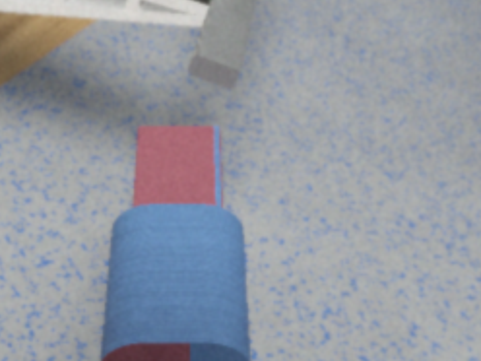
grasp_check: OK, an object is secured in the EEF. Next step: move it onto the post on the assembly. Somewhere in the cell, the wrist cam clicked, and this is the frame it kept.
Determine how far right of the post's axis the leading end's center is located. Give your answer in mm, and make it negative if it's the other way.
-2.3

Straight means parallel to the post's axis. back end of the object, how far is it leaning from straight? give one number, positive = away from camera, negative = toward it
+3°

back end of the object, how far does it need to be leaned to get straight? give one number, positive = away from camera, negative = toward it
-3°

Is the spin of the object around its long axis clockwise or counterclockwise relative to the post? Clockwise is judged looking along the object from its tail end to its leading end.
Counterclockwise

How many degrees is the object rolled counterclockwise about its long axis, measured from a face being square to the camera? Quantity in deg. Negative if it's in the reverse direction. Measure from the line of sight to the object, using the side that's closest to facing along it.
1

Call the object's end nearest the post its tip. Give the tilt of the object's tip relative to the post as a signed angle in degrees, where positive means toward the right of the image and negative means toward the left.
-11°

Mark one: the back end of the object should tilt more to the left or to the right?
left

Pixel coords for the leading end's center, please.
(179, 144)

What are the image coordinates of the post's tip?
(213, 72)

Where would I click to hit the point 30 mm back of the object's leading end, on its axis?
(177, 286)

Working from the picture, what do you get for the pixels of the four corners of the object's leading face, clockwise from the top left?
(137, 124), (220, 124), (219, 163), (139, 163)

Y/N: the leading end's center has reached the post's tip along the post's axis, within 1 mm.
No

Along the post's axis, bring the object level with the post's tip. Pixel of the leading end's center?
(201, 70)
